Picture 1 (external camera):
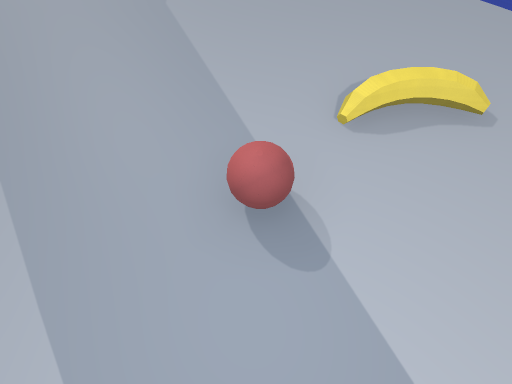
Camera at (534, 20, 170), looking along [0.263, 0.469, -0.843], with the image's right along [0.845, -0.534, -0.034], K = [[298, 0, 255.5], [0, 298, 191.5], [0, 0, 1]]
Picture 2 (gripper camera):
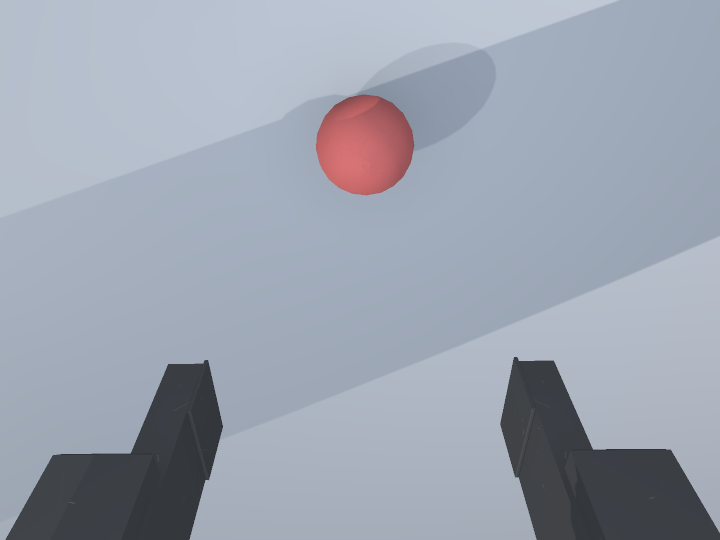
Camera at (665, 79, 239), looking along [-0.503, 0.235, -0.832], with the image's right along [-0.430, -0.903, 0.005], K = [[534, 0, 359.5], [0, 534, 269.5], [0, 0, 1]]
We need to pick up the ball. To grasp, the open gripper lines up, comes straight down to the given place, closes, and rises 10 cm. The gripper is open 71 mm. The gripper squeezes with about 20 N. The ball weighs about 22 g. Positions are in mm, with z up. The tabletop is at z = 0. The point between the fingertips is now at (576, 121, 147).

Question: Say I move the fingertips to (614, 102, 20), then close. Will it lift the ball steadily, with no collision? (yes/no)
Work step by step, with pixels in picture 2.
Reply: Open fingertips: (271, 81) and (449, 79)
Their height above the table: 20 mm
Way in: clear.
The fingers overlap it by 14 mm from their tips.
They only catch its edge, so the first finger pushes it aside.
Answer: no

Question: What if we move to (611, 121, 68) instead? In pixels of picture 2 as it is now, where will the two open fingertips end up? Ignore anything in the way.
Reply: (209, 151) and (420, 149)

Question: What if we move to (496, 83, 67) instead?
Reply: (436, 345) and (601, 343)
